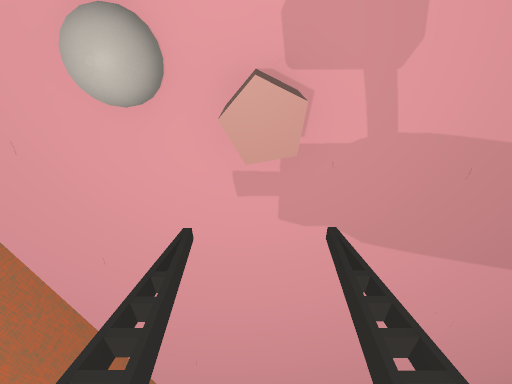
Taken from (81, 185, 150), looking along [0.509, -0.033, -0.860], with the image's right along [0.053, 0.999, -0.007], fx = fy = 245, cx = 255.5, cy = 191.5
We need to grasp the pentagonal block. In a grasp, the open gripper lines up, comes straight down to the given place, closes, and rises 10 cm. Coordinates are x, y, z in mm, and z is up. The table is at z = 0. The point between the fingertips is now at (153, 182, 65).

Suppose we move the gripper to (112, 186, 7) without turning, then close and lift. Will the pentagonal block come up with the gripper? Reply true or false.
true
